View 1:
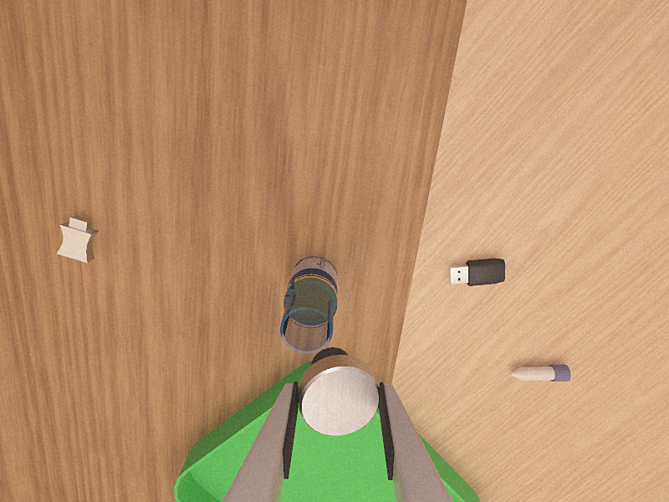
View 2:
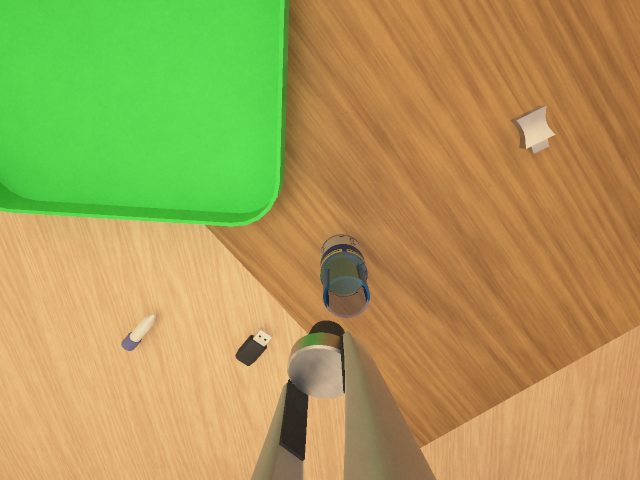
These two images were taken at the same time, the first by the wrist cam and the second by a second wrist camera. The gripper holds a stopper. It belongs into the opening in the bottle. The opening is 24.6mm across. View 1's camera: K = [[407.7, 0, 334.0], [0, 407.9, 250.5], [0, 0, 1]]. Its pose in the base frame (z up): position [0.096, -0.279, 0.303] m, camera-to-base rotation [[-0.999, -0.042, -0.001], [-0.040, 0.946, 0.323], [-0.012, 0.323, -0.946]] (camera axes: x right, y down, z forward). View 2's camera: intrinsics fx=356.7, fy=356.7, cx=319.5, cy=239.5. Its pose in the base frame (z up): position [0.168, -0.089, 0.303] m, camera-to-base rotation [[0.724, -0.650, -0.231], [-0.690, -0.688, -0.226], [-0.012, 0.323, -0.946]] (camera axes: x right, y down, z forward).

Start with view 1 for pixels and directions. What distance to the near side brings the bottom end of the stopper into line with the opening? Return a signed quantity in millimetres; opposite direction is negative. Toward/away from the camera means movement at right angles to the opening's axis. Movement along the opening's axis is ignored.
+1
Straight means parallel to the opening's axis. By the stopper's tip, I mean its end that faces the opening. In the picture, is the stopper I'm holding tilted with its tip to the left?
Yes
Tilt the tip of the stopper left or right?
Right
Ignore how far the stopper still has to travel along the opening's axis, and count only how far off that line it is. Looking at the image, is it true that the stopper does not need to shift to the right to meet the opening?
Yes
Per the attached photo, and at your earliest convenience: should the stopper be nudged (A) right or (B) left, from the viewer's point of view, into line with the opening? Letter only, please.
B
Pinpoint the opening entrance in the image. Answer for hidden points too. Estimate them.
(306, 330)
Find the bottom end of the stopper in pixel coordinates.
(331, 364)
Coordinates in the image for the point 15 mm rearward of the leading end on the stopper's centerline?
(336, 384)
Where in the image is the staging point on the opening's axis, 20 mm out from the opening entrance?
(303, 352)
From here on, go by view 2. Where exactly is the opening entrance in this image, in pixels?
(346, 297)
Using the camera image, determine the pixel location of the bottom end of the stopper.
(327, 334)
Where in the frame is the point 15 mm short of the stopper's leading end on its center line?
(324, 355)
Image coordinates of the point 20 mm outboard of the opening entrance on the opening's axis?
(348, 315)
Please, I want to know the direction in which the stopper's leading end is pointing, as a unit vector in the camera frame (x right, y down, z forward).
[0.12, -0.44, 0.89]
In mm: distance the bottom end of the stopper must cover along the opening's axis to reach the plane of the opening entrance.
26 mm
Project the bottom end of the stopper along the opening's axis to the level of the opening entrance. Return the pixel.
(327, 309)
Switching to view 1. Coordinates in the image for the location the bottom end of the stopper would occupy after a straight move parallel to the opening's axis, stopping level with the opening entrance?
(332, 335)
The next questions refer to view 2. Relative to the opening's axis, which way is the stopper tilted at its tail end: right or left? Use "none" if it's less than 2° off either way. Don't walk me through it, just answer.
left
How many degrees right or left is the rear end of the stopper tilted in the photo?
6° left.
